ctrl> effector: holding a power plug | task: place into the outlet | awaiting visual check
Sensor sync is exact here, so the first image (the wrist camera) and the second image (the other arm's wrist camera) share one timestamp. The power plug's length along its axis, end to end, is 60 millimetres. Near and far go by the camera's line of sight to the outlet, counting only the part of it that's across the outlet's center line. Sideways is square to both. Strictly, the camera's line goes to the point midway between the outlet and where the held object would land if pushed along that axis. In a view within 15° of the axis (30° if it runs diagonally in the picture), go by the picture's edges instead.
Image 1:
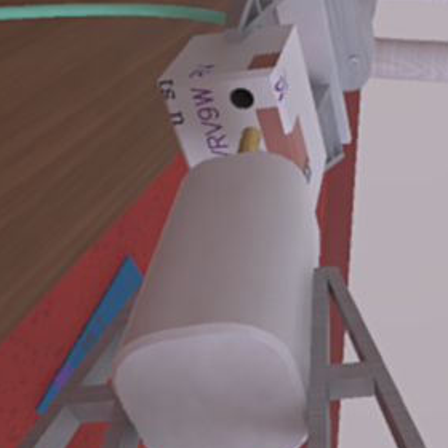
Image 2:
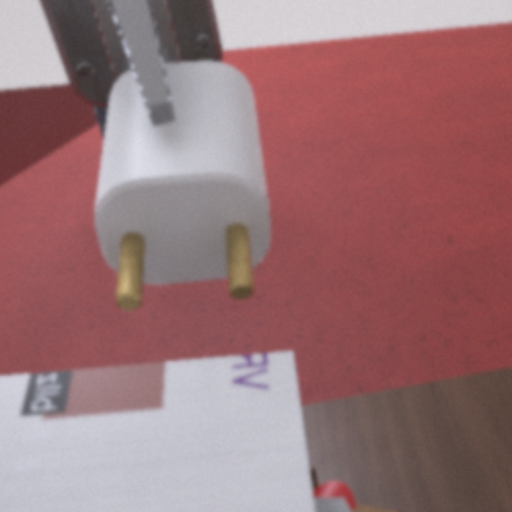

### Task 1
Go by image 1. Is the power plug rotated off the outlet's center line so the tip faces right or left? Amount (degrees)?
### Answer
Left, 5.3°
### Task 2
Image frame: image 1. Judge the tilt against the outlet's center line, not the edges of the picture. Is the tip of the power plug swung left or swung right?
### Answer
It's swung left.
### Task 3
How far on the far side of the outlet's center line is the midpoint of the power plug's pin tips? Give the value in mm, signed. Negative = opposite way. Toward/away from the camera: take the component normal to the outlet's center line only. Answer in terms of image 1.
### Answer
-3.3
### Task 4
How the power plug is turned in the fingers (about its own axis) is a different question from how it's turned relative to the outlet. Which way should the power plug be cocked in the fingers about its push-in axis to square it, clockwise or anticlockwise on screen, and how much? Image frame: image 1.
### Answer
clockwise, 5.8°
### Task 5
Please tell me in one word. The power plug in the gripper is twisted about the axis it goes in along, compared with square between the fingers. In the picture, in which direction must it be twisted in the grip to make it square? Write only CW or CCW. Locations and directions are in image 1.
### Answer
CW
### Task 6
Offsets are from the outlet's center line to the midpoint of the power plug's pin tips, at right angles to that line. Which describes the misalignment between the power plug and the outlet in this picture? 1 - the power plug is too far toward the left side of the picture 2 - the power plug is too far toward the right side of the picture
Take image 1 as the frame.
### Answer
2
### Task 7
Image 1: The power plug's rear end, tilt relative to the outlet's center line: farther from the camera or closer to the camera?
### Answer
Closer
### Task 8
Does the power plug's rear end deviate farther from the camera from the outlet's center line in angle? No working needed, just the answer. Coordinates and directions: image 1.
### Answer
No
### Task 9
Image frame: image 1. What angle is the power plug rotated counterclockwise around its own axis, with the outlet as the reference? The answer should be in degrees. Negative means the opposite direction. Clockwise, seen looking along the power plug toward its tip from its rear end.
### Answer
-1.0
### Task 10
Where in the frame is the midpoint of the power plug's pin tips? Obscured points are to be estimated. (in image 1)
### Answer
(261, 167)
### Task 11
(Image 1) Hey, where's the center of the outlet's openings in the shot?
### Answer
(251, 130)
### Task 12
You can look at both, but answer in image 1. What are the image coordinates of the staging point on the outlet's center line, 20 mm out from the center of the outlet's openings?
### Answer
(231, 176)
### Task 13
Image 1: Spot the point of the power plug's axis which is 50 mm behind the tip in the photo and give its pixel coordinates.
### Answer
(226, 349)
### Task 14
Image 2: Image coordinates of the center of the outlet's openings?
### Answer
(189, 400)
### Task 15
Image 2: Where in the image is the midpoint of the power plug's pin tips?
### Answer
(185, 298)
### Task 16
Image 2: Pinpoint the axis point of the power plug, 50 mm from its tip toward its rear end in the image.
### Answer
(184, 136)
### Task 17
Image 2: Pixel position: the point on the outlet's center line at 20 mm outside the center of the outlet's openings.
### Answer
(190, 318)
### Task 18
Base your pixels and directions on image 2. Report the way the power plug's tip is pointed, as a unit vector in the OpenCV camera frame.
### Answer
[0.14, 0.65, -0.74]
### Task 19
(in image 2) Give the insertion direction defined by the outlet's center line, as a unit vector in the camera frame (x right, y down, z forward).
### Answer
[0.13, 0.58, -0.81]
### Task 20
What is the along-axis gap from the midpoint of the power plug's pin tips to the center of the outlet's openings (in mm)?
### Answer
17.5 mm
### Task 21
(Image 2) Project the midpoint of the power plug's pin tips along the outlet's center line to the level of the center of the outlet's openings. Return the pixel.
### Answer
(183, 370)
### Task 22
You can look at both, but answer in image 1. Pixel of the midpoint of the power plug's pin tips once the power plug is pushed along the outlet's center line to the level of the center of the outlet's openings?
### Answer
(276, 128)
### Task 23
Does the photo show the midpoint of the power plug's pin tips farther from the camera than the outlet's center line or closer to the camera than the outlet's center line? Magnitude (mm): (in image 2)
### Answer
Closer, 6.5 mm
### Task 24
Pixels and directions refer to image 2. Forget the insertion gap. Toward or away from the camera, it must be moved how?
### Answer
Away from the camera
